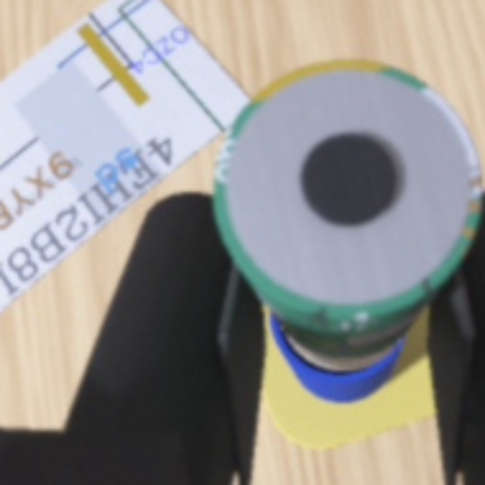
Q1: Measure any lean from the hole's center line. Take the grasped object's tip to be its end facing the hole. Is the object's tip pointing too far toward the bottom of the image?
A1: No
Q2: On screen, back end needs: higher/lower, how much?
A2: Higher, 4°
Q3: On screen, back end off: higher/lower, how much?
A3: Lower, 4°
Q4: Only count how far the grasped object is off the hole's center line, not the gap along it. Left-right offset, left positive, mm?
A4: -1.3 mm
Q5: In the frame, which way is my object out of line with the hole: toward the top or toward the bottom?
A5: bottom
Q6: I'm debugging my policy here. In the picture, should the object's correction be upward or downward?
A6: Upward
